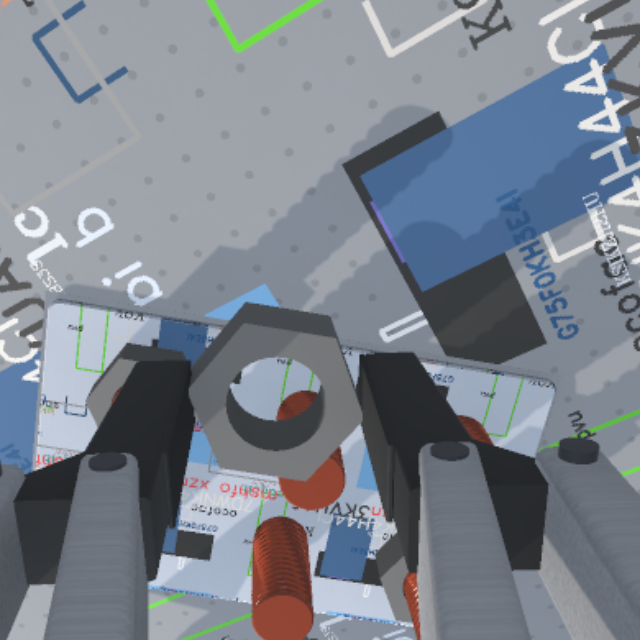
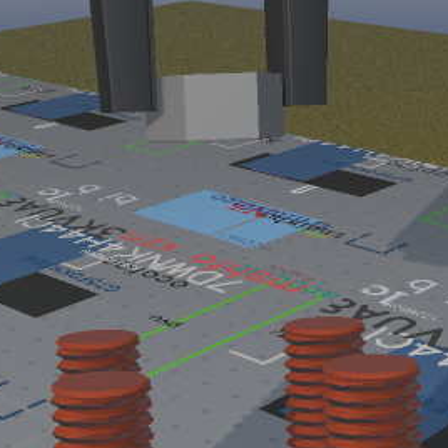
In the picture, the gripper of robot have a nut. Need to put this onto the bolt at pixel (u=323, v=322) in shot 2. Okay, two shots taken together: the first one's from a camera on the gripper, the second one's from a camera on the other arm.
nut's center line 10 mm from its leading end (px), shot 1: (275, 397)
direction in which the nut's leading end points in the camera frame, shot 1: [0.01, -0.39, 0.92]
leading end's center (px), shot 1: (275, 377)
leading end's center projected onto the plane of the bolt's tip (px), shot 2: (222, 300)
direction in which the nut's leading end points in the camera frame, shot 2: [0.04, 0.99, 0.10]
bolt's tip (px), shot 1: (312, 481)

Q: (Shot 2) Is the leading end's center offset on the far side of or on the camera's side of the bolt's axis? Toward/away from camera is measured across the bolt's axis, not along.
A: far side
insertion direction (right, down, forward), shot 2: [0.04, 0.99, 0.10]
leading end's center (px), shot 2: (216, 139)
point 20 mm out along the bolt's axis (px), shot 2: (320, 218)
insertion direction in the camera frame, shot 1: [0.01, -0.39, 0.92]
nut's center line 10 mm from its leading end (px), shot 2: (214, 92)
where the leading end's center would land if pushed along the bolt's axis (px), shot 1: (273, 323)
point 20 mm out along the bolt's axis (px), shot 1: (317, 523)
